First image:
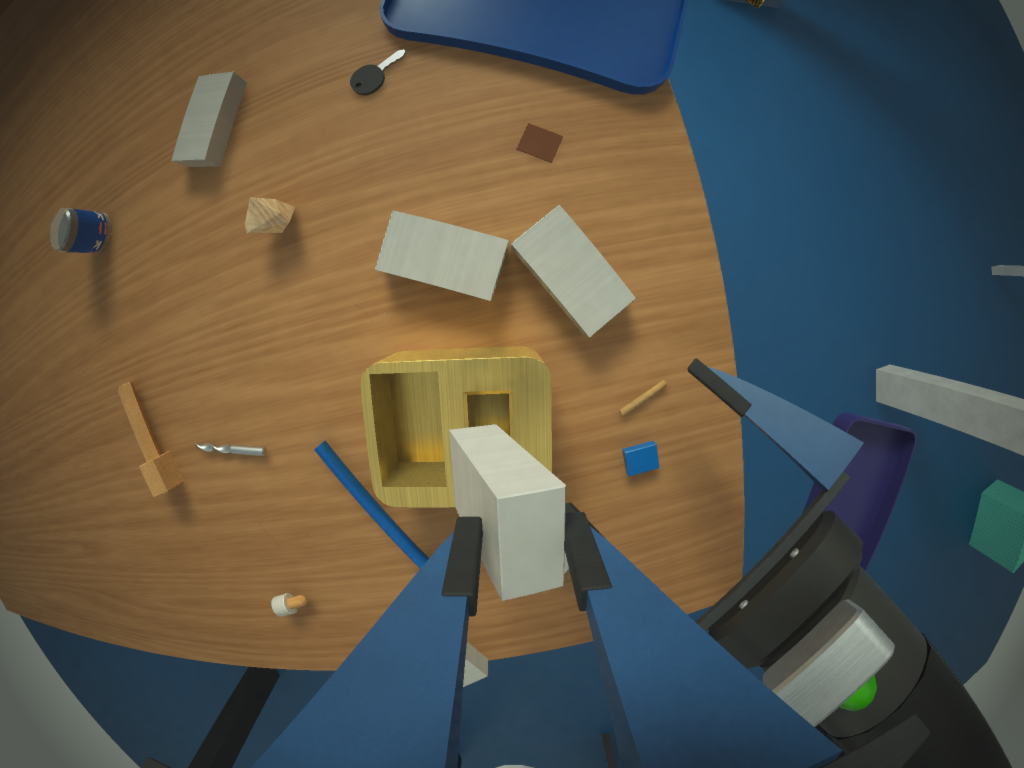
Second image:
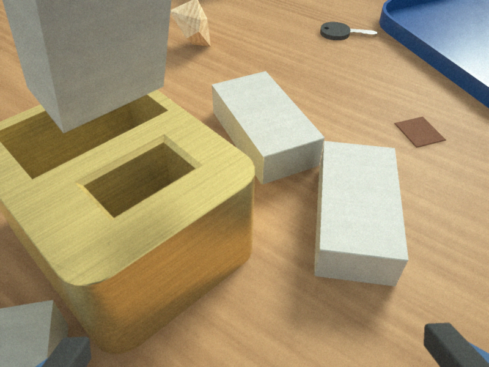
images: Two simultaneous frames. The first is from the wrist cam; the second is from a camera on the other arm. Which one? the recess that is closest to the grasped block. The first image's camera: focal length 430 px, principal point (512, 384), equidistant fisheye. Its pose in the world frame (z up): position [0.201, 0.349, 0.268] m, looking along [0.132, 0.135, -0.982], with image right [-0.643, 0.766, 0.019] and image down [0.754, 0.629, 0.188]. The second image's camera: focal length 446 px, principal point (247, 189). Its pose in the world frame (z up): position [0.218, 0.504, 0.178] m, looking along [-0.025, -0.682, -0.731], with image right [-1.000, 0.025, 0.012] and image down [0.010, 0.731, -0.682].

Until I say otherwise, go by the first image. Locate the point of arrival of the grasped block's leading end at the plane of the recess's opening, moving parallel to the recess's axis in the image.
(479, 439)
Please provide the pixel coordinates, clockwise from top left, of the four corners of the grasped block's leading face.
(448, 429), (495, 424), (499, 499), (455, 506)
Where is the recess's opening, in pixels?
(489, 430)
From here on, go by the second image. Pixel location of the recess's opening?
(139, 173)
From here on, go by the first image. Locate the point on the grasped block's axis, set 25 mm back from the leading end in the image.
(491, 489)
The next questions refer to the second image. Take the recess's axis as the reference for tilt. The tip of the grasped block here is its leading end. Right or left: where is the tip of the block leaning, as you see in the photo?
left
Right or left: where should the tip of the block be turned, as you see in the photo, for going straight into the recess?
right
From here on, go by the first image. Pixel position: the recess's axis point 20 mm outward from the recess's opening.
(487, 442)
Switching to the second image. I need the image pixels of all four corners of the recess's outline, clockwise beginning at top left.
(81, 182), (162, 138), (195, 164), (112, 214)
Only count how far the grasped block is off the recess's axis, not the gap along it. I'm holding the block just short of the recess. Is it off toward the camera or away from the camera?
It's off away from the camera.
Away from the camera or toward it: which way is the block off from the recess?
away
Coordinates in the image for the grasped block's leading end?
(98, 87)
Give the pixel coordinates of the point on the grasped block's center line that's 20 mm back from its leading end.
(94, 38)
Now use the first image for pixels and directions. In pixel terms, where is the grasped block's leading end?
(474, 466)
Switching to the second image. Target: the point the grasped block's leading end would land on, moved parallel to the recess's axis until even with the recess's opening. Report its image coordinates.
(121, 172)
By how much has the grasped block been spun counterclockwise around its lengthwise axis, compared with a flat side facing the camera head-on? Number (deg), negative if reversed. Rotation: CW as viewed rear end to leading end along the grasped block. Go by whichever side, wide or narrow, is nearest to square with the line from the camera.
29
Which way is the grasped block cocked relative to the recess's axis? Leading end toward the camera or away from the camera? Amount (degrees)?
Away, 16°
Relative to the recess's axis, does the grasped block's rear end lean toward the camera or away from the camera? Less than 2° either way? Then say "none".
Toward
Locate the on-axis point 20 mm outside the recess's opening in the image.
(130, 132)
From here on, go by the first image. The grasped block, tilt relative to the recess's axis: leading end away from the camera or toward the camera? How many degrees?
Away, 4°
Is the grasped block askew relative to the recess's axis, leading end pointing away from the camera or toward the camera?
Away
